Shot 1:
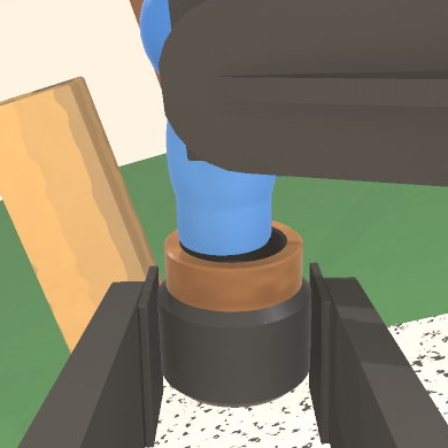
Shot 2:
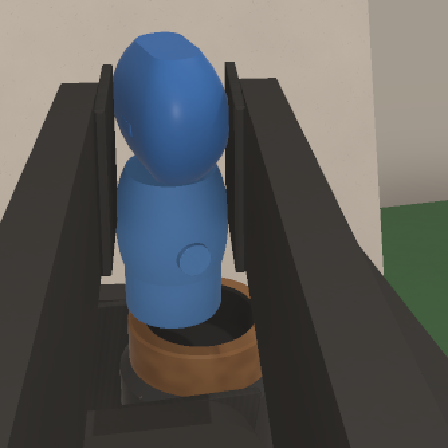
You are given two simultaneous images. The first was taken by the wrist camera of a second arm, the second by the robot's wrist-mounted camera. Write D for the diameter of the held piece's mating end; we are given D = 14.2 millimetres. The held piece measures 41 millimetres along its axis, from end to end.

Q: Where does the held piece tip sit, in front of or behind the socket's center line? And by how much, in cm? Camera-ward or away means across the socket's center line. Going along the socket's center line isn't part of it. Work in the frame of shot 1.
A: in front, 0.4 cm

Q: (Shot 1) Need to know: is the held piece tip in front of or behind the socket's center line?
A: in front

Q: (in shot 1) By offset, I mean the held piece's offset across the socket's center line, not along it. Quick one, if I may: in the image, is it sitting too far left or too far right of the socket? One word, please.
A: left

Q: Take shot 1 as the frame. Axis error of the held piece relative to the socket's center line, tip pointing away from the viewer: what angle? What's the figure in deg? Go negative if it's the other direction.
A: 0
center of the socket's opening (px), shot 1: [233, 240]
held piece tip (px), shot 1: [224, 237]
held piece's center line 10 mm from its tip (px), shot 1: [223, 174]
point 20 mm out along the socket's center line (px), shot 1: [230, 115]
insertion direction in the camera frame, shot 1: [0.01, 0.91, 0.41]
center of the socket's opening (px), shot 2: [200, 313]
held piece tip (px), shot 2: [173, 302]
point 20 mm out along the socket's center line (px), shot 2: [198, 194]
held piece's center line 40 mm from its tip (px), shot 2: [167, 49]
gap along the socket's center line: 0.2 cm
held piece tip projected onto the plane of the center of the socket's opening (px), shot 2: [174, 314]
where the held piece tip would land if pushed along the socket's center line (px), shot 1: [225, 250]

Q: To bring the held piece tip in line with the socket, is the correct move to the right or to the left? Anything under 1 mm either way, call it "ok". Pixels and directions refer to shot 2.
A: right

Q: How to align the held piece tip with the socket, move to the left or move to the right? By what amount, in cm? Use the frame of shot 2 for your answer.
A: right, 0.4 cm
